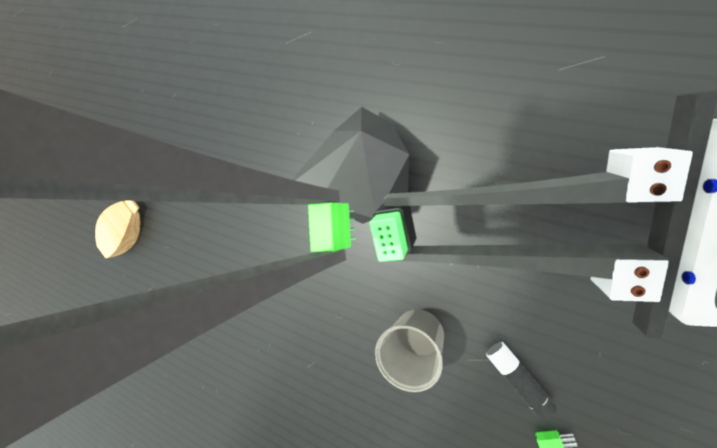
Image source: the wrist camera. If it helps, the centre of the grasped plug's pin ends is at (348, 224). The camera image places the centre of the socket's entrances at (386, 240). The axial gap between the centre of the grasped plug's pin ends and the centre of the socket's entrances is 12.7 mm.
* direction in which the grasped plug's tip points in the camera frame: [0.37, -0.04, 0.93]
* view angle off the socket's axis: 26 degrees
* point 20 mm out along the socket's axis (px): (372, 261)
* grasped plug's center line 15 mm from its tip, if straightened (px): (332, 239)
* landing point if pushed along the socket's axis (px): (359, 214)
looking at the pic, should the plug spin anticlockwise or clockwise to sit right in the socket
anticlockwise
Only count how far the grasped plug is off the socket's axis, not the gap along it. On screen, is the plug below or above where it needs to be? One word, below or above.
above
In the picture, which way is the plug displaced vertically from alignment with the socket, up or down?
Up
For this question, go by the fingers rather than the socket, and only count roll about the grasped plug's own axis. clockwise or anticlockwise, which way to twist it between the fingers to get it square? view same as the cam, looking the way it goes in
anticlockwise
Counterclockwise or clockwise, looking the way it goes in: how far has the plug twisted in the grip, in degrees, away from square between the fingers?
clockwise, 3 degrees
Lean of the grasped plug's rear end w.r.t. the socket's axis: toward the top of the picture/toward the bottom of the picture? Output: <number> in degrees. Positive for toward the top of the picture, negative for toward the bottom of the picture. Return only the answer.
16
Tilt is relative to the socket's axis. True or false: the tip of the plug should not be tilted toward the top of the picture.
False
